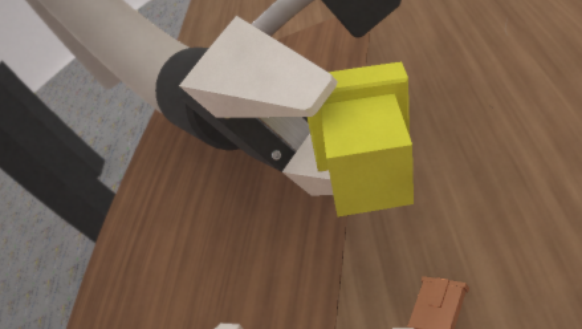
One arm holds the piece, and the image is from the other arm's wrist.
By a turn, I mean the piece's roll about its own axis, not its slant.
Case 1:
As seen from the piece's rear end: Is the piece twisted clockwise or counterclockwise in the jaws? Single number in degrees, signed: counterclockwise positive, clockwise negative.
31
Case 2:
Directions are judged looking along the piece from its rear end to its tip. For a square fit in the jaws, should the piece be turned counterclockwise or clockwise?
clockwise
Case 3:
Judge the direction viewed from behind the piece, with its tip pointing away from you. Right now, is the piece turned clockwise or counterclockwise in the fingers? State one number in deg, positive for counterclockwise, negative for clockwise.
31
